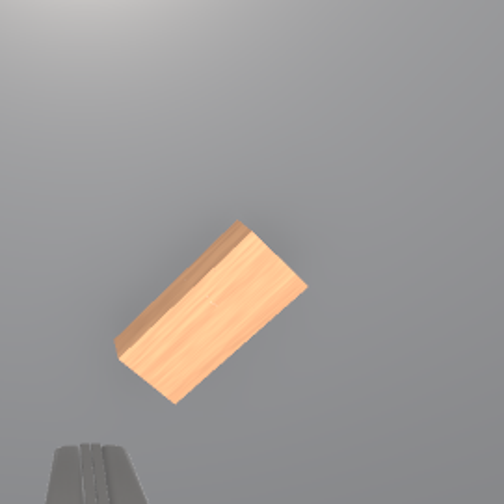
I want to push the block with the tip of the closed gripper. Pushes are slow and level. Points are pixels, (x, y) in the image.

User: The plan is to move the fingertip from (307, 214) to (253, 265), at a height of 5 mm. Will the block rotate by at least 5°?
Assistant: No
